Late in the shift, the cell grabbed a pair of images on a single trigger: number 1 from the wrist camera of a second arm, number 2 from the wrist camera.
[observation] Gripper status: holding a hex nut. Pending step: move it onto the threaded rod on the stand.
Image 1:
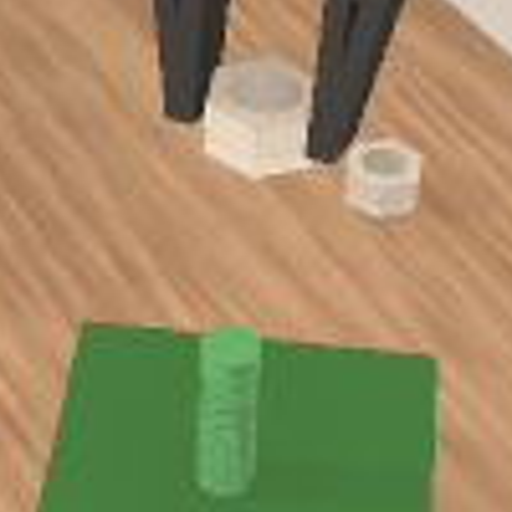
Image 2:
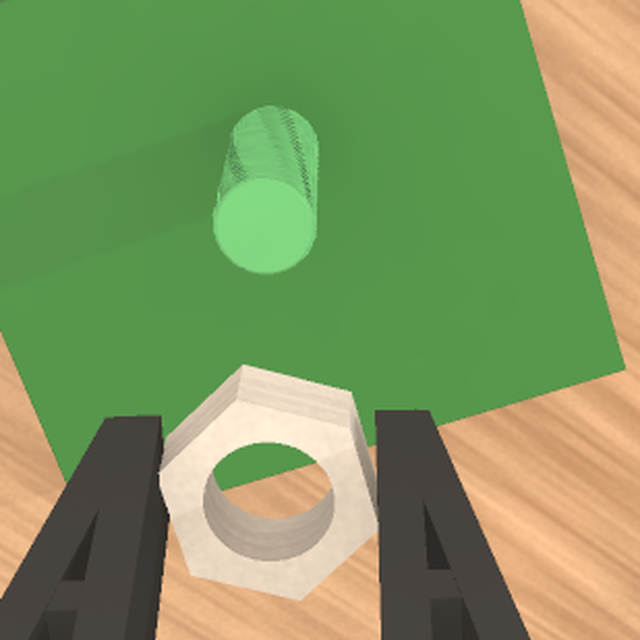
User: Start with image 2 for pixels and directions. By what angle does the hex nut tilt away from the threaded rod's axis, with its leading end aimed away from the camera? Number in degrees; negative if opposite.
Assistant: 0.4
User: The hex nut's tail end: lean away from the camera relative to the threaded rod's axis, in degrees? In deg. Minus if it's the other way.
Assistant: -0.4
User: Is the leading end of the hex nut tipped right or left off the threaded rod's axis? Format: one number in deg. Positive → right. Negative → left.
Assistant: 1.2
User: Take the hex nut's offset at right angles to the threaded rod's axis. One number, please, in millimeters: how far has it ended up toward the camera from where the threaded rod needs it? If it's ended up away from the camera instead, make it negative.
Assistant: -11.9 mm
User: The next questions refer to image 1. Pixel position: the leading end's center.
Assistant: (261, 142)
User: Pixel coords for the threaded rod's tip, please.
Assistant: (231, 342)
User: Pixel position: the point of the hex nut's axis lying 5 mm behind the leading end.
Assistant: (263, 113)
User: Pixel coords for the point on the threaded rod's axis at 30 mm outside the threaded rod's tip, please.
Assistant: (239, 180)
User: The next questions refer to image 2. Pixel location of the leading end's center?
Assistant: (274, 461)
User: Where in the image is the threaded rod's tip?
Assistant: (264, 227)
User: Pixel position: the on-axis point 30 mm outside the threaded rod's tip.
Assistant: (250, 333)
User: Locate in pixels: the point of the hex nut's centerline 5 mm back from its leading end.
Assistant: (271, 485)
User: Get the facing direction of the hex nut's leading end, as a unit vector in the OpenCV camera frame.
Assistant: [-0.09, -0.39, 0.92]
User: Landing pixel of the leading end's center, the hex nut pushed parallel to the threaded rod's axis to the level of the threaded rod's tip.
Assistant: (283, 346)
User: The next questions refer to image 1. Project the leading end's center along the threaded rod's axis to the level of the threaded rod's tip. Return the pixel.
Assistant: (252, 294)
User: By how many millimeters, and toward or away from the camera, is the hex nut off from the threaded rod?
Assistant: 11.9 mm away from the camera.
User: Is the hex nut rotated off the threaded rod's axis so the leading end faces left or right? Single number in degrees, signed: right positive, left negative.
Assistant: -0.8
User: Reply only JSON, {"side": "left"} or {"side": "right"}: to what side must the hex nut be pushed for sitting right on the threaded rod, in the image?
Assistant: {"side": "left"}
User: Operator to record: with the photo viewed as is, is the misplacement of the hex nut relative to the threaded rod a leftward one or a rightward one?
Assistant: Rightward
